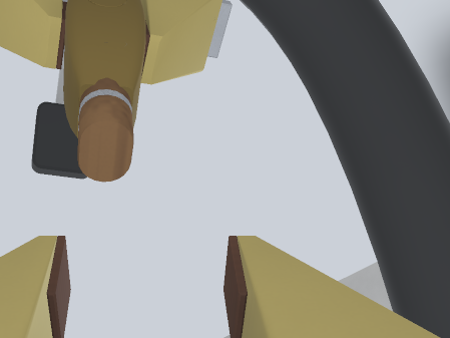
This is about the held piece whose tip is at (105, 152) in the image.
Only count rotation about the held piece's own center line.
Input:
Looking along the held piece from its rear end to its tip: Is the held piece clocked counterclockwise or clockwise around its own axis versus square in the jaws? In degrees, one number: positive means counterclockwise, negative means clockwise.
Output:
-5
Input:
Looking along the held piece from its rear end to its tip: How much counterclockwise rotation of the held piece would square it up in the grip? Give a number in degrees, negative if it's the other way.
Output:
5
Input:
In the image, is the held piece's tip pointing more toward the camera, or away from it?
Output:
toward
